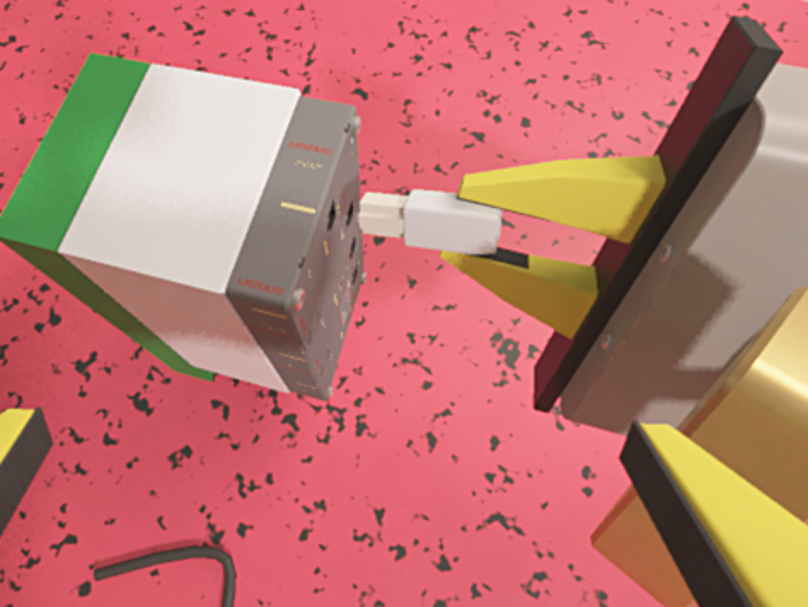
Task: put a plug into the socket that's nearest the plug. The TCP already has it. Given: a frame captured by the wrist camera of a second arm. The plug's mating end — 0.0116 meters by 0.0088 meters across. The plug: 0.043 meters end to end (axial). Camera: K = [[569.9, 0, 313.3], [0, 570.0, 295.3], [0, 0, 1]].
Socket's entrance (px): [332, 215]
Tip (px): [364, 212]
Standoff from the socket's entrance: 11 mm
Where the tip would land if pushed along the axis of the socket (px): [331, 205]
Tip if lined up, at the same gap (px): [364, 222]

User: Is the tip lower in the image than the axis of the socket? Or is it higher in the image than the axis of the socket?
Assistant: Higher

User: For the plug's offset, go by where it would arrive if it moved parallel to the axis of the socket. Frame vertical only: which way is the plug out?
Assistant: Toward the top

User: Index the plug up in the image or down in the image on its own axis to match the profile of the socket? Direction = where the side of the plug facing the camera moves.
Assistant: Down

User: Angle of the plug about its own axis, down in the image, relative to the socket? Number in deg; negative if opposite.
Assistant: -26

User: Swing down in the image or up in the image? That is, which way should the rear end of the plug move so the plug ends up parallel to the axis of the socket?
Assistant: Down

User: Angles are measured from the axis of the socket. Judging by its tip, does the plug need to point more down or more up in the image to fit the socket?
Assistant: up

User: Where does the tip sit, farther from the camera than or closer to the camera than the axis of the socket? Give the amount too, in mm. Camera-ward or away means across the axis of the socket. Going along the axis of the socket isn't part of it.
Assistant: Unclear from this view: probably between 9 mm closer and 3 mm farther. I'd look again from closer, or from another side.

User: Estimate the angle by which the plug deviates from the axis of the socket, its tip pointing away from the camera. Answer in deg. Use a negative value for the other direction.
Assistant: 10

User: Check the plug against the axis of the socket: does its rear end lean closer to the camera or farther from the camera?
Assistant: Closer
